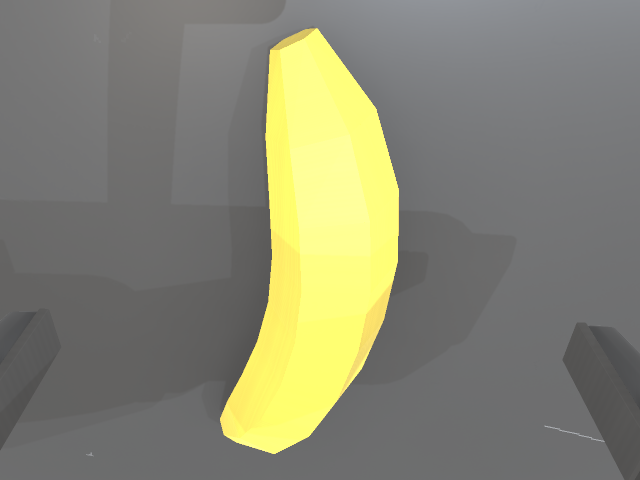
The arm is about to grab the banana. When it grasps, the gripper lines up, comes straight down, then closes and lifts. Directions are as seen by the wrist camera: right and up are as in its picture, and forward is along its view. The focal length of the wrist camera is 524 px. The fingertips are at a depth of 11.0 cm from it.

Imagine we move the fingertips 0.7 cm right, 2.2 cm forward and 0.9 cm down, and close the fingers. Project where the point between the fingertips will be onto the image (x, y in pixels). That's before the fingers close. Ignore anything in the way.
[340, 352]

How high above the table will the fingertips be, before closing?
2.8 cm

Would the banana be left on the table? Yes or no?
Yes

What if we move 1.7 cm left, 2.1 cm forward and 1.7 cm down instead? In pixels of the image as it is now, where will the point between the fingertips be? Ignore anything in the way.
[246, 385]

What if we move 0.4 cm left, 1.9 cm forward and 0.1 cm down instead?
[299, 322]
